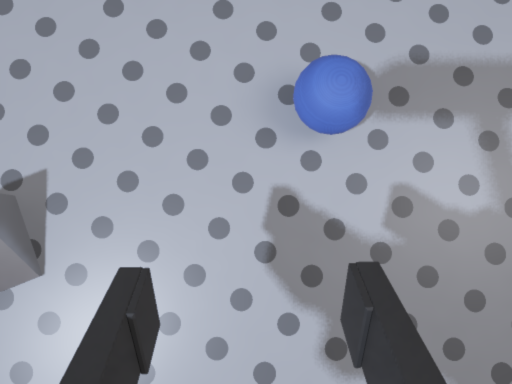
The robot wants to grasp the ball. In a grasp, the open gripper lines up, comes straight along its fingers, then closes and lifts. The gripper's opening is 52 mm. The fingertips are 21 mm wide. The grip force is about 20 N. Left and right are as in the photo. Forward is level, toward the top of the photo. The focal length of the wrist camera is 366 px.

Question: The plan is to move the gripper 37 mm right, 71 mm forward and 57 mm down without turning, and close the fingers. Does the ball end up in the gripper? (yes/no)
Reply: no

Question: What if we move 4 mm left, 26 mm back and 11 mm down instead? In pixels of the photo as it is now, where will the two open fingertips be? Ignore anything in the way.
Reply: [149, 379] and [323, 374]

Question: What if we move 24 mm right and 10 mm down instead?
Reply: [243, 290] and [413, 286]

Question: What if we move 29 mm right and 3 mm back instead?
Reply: [262, 308] and [449, 303]

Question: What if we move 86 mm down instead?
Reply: [198, 265] and [300, 263]

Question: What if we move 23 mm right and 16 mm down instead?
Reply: [239, 287] and [401, 283]
